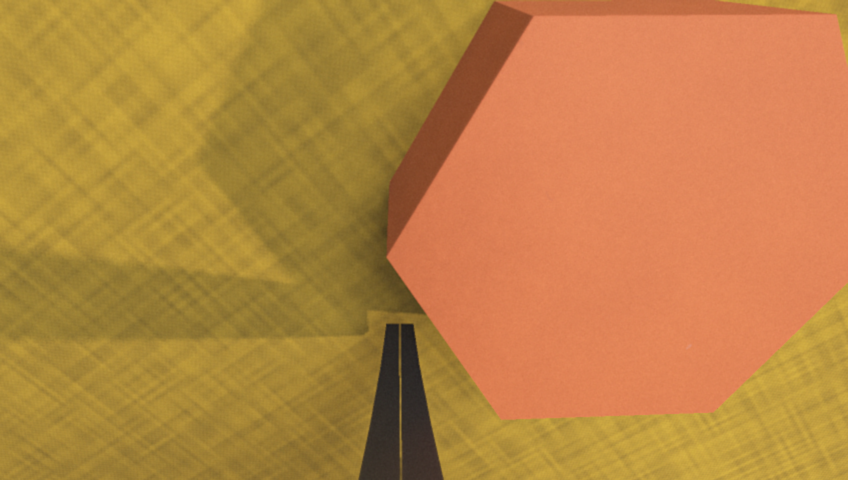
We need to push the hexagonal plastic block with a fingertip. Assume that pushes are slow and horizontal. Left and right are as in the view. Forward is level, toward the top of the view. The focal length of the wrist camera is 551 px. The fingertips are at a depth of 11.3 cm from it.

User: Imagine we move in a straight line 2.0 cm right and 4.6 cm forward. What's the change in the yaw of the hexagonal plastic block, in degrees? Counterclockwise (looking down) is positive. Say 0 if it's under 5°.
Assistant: -36

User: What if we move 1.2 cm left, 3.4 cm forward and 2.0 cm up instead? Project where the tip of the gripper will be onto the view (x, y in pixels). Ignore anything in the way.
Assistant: (312, 233)

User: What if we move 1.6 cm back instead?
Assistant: (401, 398)

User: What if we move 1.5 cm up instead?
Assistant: (400, 392)

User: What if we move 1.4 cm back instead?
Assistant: (401, 391)
